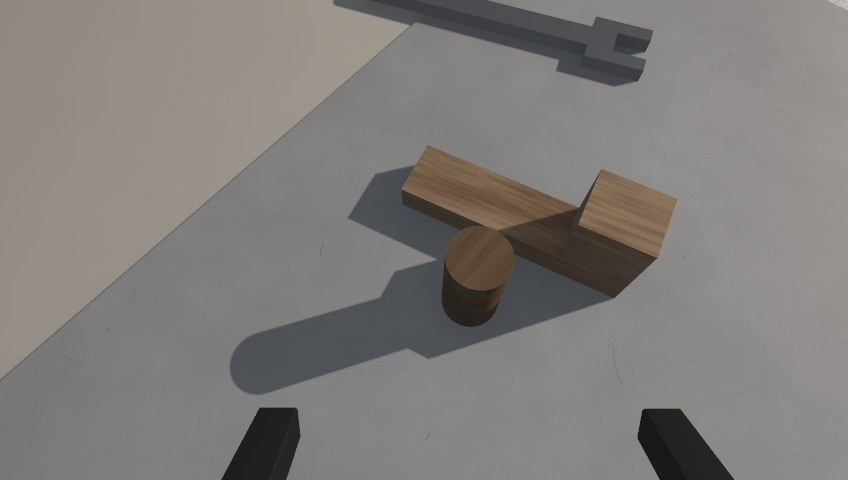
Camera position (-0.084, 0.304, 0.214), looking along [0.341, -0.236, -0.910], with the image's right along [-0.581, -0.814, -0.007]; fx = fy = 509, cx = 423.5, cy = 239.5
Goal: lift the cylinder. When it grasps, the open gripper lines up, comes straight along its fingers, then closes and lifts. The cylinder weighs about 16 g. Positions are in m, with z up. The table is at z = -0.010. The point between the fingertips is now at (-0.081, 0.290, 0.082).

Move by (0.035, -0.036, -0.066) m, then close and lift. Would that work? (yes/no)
no

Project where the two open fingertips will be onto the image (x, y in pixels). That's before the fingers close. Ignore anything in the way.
(371, 307) and (578, 307)

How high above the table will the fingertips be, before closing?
0.026 m

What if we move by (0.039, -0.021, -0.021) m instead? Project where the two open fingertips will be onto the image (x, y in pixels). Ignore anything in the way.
(309, 282) and (570, 283)
